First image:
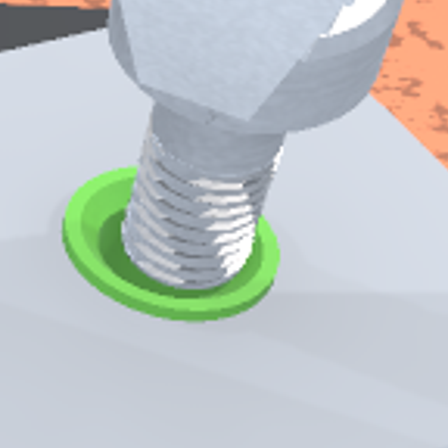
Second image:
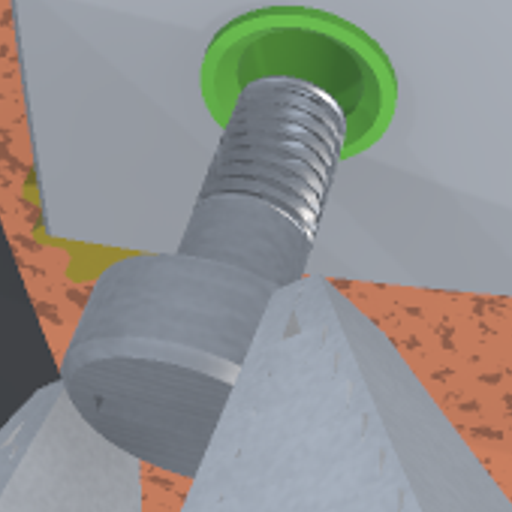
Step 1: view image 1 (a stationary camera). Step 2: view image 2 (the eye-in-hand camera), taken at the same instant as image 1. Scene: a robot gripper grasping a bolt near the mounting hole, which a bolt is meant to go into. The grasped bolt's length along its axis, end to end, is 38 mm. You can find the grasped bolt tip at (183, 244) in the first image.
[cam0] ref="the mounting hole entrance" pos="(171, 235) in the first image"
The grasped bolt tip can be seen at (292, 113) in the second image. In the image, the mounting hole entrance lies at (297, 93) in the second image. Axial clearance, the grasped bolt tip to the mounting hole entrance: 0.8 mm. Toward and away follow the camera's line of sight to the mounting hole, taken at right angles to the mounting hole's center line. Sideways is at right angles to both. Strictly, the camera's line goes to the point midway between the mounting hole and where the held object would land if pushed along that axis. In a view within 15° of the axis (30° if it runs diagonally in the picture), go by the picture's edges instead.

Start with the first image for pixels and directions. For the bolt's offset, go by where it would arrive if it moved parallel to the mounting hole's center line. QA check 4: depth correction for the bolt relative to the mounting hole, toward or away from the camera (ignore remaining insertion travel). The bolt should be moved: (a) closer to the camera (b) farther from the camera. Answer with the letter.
b
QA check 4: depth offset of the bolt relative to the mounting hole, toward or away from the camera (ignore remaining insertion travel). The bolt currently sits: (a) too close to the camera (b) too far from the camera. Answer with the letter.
a
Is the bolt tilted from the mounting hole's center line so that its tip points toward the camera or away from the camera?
Away
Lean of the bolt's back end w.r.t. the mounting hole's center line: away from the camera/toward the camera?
Toward
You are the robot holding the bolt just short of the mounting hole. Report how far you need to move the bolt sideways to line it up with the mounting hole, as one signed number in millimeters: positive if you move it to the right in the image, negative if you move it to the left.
-1 mm
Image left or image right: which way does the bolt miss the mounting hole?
Image right
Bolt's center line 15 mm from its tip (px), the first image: (213, 138)
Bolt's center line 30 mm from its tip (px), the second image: (209, 353)
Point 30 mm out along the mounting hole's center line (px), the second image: (247, 322)
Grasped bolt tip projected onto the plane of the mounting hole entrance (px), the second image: (293, 108)
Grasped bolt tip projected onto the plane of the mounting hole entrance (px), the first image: (181, 251)
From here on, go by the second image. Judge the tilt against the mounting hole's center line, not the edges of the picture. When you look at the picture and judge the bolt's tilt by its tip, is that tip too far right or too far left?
The tip is too far right.
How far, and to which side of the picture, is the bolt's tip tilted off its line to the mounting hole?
5° to the right
